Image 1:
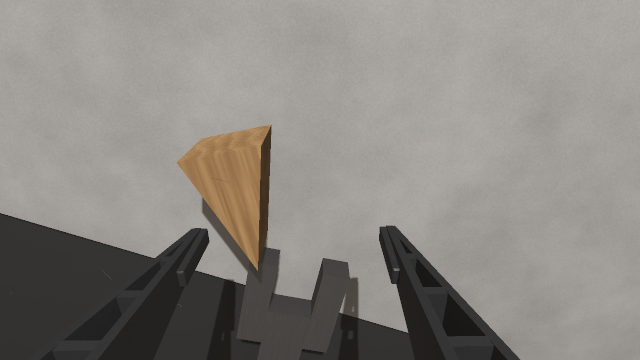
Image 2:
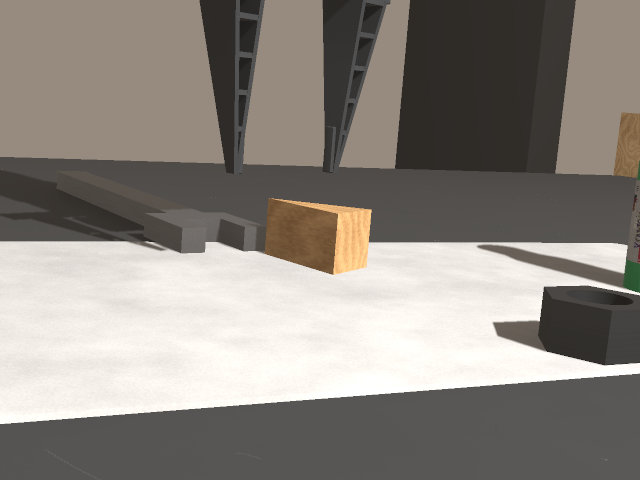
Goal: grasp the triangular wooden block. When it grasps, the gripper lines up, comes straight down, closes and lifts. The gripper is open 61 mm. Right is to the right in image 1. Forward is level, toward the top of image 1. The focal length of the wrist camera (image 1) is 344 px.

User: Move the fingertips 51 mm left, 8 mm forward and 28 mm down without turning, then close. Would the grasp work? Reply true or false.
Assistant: false

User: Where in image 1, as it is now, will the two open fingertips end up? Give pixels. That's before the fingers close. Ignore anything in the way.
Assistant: (104, 183) and (248, 181)
